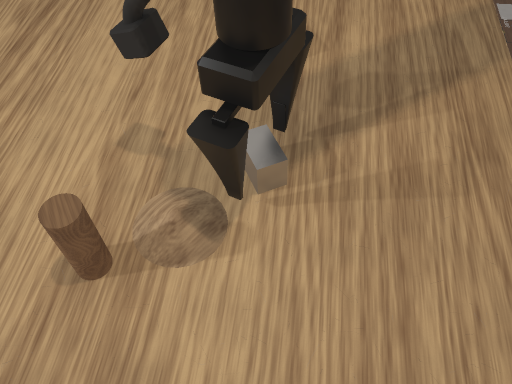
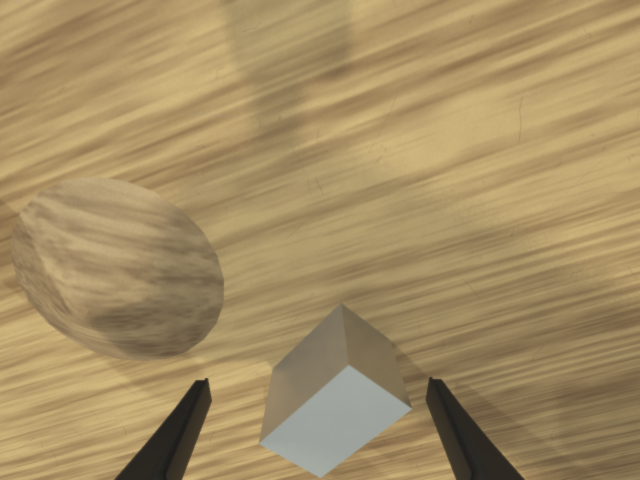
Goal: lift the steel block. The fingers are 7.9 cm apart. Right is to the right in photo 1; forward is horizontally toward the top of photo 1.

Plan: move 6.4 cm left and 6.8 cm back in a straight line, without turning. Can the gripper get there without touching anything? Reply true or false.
false
